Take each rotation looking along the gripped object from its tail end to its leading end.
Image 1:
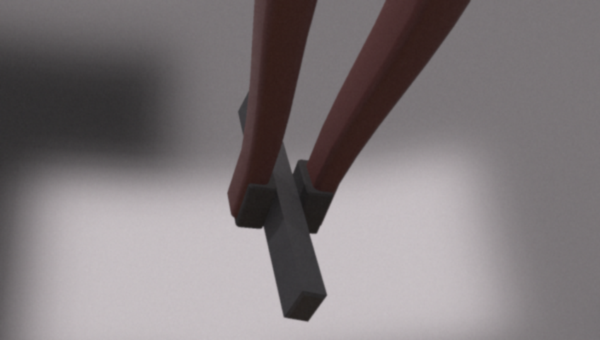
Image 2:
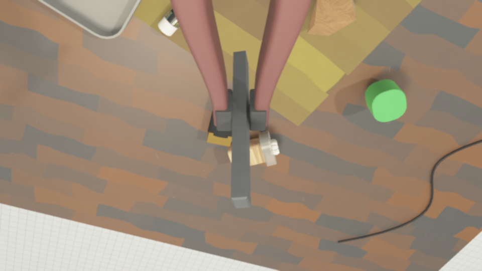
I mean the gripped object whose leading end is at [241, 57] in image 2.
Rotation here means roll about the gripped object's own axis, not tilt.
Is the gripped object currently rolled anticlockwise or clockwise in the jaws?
Anticlockwise
